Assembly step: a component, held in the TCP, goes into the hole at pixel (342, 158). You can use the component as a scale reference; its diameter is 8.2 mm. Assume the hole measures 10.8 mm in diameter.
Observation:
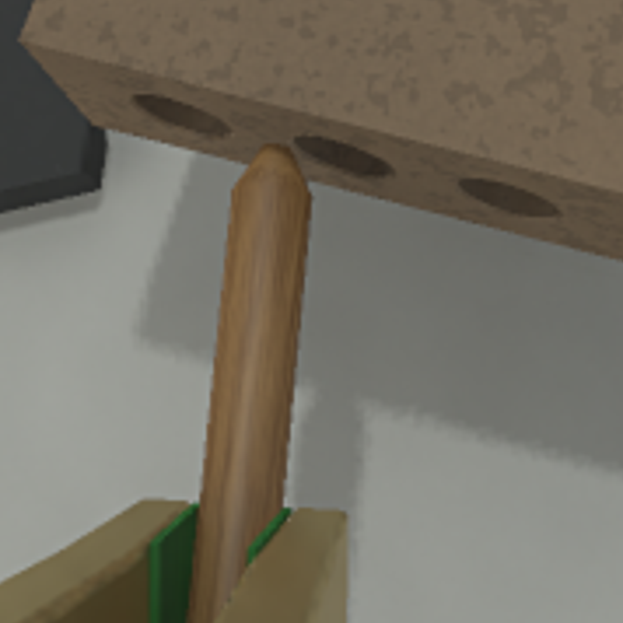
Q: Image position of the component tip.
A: x=277, y=147
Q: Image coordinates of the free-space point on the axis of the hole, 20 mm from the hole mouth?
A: x=282, y=339
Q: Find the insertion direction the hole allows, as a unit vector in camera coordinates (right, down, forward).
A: [0.27, -0.93, 0.26]
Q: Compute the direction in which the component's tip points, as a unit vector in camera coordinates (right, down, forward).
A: [0.06, -0.98, 0.21]
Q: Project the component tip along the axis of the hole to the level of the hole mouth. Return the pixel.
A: x=281, y=134
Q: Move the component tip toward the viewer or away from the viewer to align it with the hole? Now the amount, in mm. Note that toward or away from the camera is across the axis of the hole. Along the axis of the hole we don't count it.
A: 1.2 mm away
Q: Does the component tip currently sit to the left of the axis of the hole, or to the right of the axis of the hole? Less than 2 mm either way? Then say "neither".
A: left
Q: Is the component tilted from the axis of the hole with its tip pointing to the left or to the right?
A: left
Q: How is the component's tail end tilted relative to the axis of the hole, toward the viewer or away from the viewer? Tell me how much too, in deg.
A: 1 degree away
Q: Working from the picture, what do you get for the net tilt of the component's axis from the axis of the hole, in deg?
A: 13
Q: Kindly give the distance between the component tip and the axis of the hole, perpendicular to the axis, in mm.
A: 6.8
